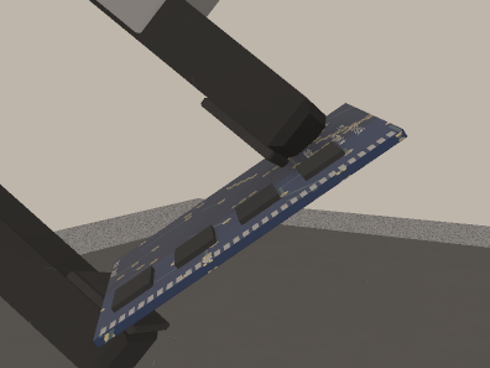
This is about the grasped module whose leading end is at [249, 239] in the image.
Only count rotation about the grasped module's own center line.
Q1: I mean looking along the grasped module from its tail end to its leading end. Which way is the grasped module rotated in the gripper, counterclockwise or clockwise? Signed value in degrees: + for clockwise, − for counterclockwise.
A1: -17
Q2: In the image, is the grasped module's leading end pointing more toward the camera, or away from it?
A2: Toward
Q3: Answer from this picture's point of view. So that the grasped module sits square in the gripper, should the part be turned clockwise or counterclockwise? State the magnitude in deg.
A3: Counterclockwise, 17 degrees
